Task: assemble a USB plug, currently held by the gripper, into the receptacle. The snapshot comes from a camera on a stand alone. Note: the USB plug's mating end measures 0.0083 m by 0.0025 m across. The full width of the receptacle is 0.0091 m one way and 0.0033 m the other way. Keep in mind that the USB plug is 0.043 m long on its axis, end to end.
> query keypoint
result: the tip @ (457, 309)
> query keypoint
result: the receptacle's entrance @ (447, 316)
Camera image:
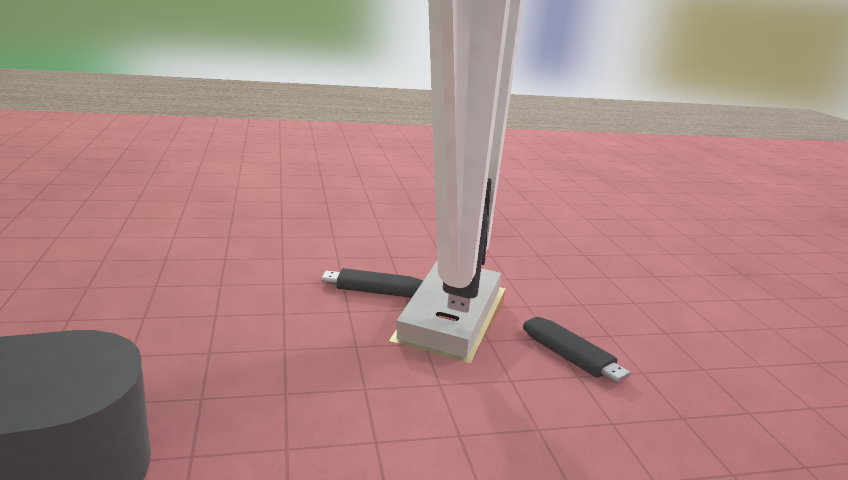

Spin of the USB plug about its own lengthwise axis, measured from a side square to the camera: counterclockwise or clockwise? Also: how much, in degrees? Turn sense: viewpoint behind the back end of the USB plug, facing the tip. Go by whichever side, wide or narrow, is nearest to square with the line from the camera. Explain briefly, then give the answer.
Across its tip, its midline runs from (447, 306) to (468, 312)
Square to the camera, that would run from (446, 308) to (469, 310)
So it's rolled about 14° clockwise
Answer: 14° clockwise
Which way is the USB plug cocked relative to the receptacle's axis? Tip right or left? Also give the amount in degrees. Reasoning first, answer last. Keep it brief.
Tip at (457, 309)
10 mm back along its center line: (460, 285)
If it were straight, that would be at (459, 287)
The difference has a component of 1.0 px right
At about 2.78 px/mm, that's 1.0 / 2.78 = 0.4 mm
Its back end leans asin(0.4 / 10) = 2° that way, so its tip points left
Answer: 2° left
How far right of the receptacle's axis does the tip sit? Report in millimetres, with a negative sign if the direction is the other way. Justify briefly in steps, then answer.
Tip at (457, 309), receptacle at (447, 316)
Gap along the axis ≈ 3.3 mm
Pushed straight in, it lands at (457, 316)
Its miss has a component of 9.9 px right
Scale that way ≈ 2.71 px/mm
Offset = 9.9 / 2.71 = 3.7 mm
Answer: +3.7
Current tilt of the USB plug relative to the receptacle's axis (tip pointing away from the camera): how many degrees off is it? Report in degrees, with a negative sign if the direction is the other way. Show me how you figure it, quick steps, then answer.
If it were straight, the USB plug would be seen about 53° from end-on
It's seen about 60° from end-on
Its back end leans 60 - 53 = 7° away from the camera, so its tip points towards the camera
Answer: -7
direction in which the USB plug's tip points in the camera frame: [-0.08, 0.91, 0.41]
